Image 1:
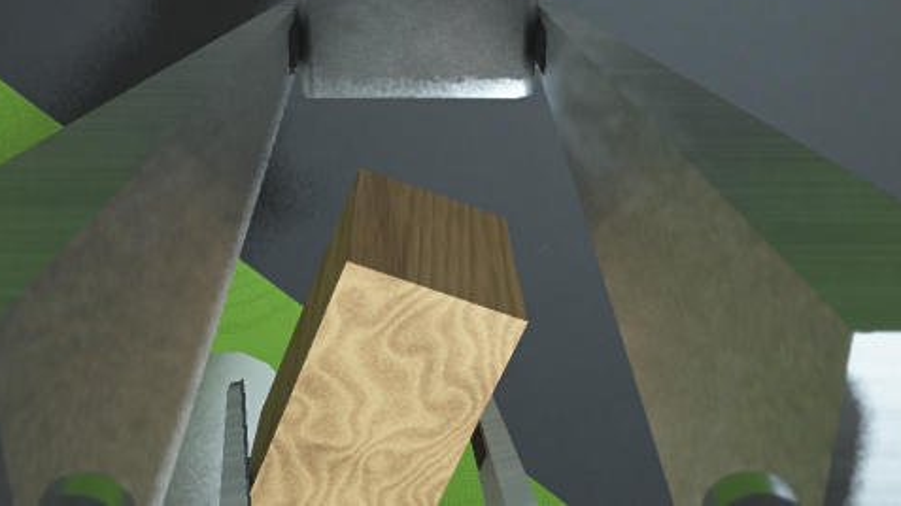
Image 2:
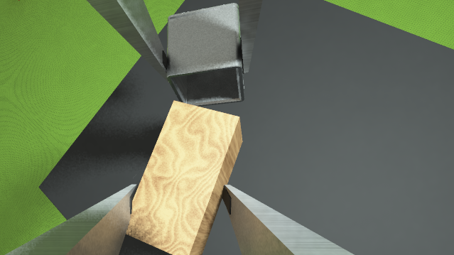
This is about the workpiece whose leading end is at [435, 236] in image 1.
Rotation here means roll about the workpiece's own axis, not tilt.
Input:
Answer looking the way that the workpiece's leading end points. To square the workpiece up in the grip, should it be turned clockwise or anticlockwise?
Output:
clockwise
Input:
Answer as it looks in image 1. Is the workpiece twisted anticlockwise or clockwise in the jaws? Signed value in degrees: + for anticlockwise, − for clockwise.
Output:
-15
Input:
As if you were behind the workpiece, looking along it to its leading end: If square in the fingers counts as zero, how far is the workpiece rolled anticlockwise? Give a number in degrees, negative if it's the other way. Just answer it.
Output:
15
